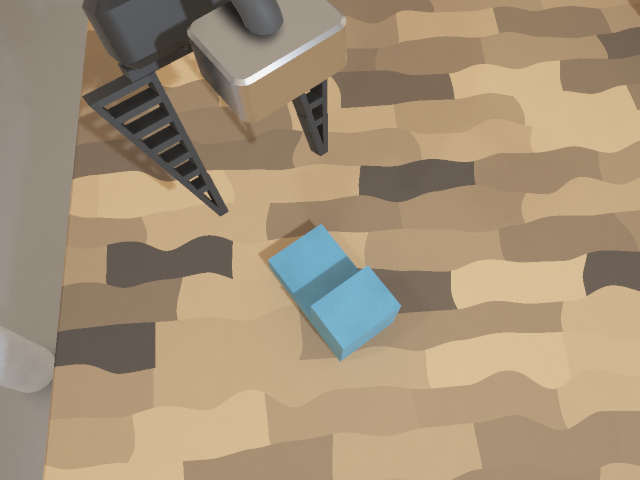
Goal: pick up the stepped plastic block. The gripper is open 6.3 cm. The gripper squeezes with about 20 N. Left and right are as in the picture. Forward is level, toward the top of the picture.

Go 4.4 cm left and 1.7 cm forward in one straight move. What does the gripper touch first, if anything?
Nothing
